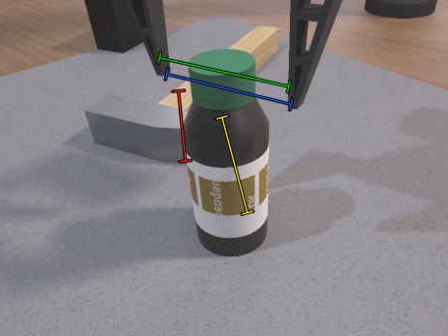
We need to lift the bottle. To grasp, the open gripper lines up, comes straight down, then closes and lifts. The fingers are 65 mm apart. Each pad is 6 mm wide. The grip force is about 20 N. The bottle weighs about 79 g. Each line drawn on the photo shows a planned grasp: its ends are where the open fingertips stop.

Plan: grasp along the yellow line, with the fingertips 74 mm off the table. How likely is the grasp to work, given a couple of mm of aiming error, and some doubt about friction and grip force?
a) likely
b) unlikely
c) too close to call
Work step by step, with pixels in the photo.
Open fingertips: (221, 117) and (247, 212)
Way in: a finger hits the bottle at (223, 58).
Answer: b
